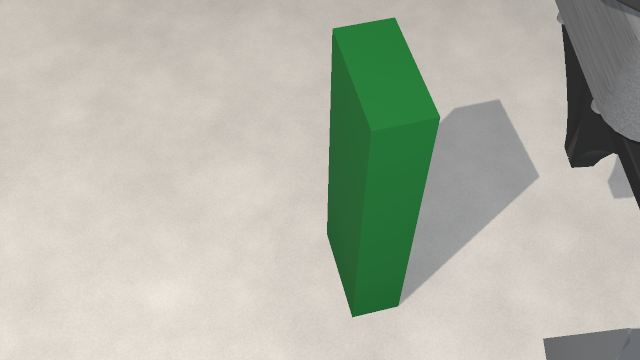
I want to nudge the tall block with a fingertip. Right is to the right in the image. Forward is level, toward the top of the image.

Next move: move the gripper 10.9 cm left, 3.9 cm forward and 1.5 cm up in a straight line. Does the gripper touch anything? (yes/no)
yes
